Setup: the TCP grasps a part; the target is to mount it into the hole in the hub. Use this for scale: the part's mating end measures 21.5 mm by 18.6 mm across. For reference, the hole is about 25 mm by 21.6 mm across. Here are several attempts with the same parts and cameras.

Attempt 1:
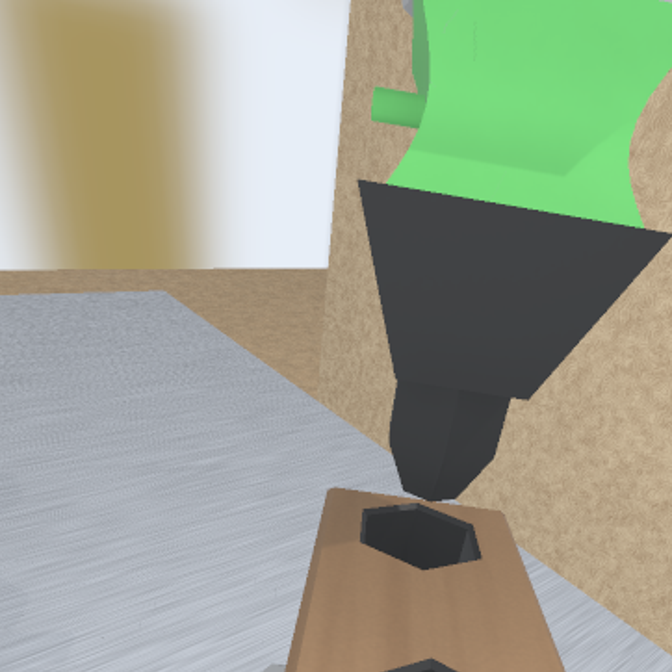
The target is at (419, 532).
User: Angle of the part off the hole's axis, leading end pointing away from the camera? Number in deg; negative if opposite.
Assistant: 0
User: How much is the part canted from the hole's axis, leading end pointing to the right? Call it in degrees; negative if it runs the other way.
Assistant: 0
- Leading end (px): (429, 488)
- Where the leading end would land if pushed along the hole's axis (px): (419, 531)

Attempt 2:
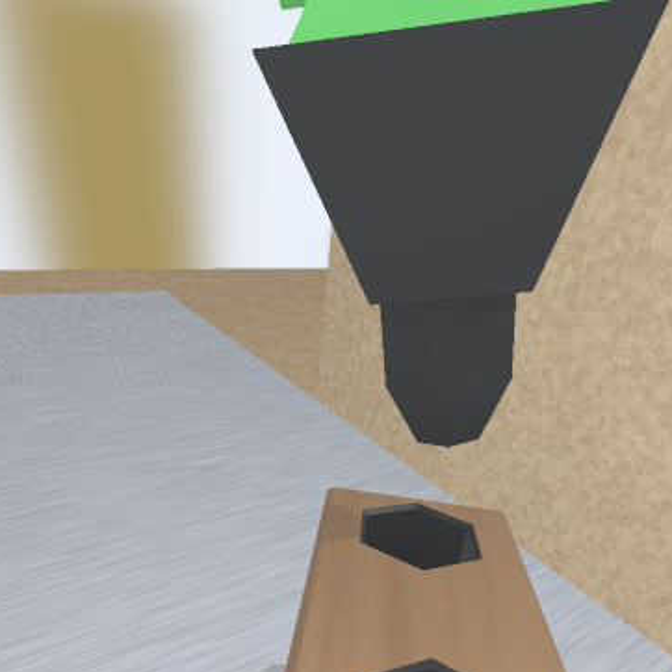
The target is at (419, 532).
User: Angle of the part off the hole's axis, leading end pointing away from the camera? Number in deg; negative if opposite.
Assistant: 3
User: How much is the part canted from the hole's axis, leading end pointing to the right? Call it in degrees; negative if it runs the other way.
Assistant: 13
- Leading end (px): (447, 434)
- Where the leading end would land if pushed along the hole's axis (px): (421, 550)

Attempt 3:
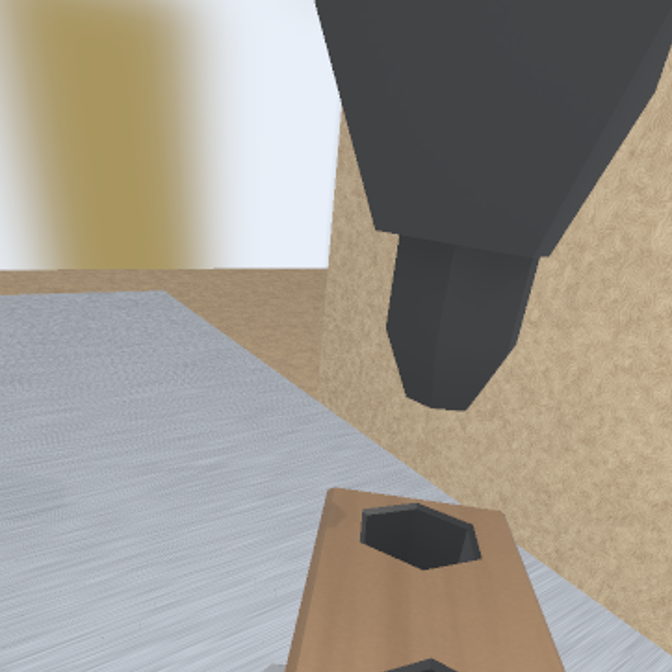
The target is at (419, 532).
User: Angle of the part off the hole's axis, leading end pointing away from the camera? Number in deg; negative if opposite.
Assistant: 0
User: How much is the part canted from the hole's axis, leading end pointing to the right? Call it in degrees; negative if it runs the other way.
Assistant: 0
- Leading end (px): (439, 400)
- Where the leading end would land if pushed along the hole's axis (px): (409, 543)

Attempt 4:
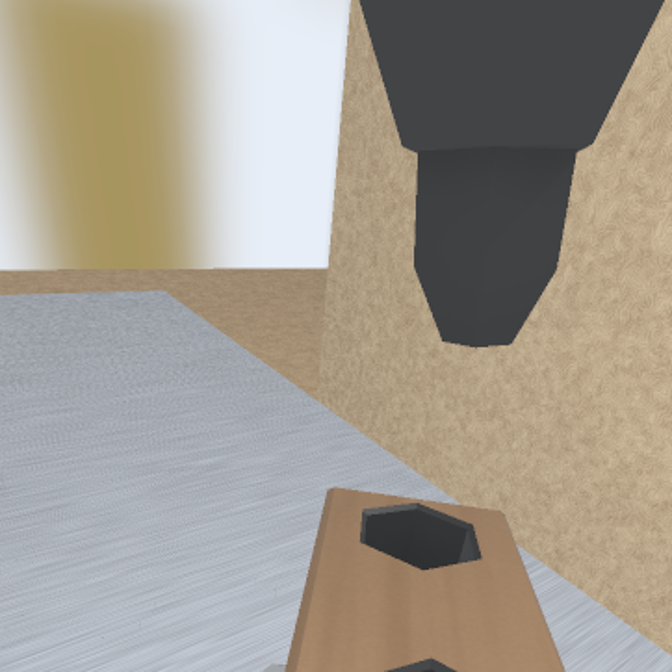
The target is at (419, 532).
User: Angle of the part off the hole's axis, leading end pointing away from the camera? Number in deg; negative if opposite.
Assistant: 4
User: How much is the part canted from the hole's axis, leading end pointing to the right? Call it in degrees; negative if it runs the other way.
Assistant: 8
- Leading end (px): (477, 338)
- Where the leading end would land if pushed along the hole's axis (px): (427, 553)

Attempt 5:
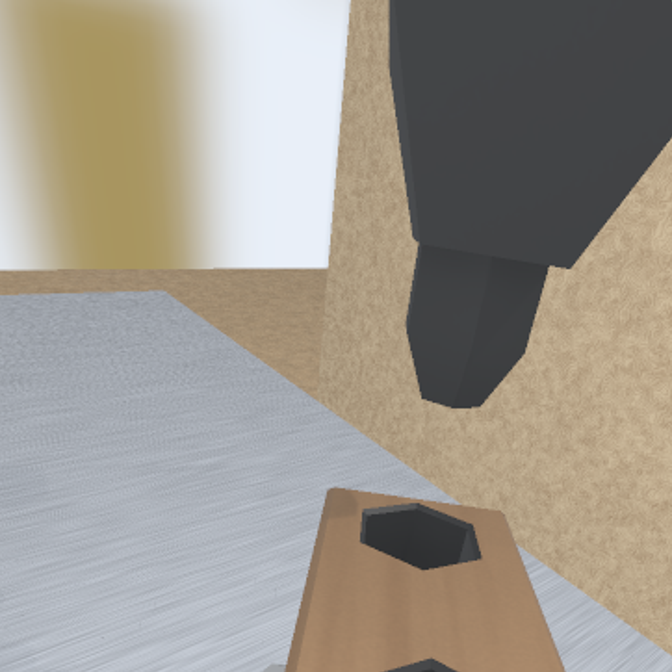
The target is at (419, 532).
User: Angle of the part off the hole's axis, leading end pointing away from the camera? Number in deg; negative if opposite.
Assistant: 0
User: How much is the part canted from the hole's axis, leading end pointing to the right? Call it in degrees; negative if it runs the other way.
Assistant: 0
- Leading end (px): (449, 398)
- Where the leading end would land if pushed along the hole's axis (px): (419, 532)

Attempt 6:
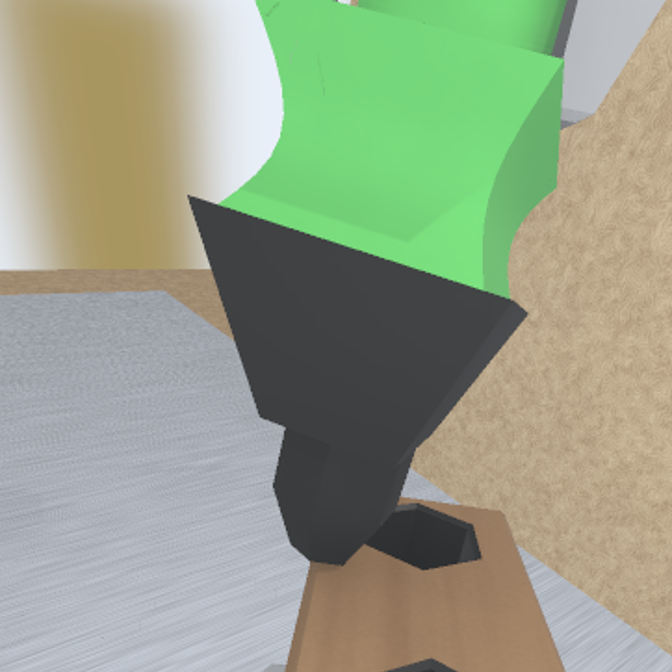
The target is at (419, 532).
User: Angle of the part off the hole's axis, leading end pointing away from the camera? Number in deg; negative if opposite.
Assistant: -5
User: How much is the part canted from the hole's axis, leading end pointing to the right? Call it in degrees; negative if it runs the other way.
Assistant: -8
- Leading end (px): (322, 548)
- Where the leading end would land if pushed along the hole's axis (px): (321, 556)

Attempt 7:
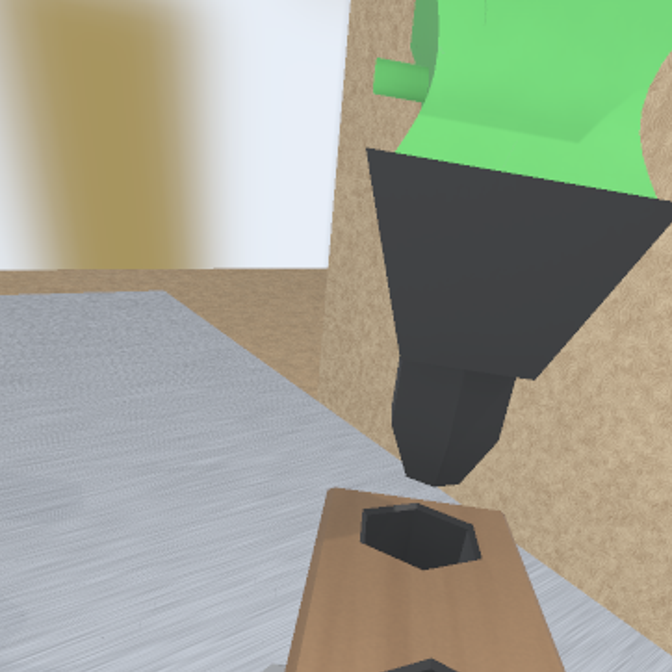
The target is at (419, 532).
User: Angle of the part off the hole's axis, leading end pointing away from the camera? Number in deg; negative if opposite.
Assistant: 0
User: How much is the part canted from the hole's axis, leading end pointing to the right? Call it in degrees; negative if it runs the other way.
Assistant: 0
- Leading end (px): (431, 474)
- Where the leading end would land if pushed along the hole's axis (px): (419, 530)

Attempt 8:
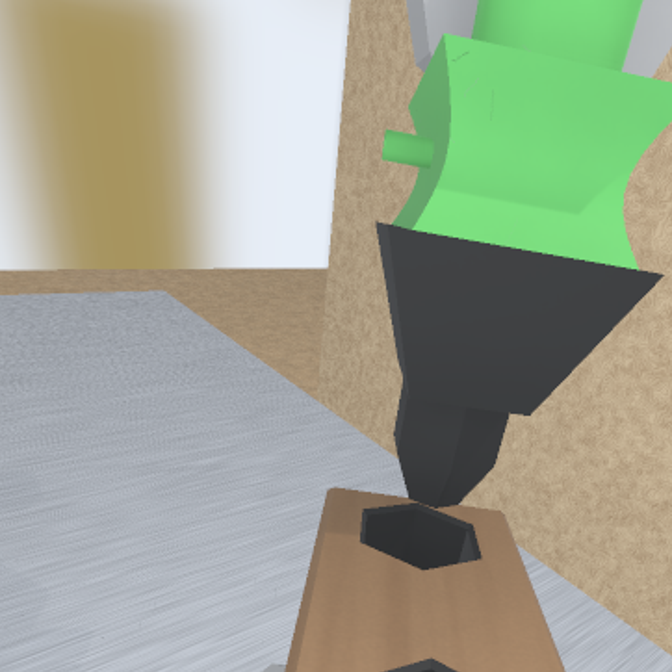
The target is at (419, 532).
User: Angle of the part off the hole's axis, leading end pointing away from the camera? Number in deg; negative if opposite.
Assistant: 0
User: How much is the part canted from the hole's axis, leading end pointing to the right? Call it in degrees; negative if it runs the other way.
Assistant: 0
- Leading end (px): (431, 495)
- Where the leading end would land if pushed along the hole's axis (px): (426, 519)
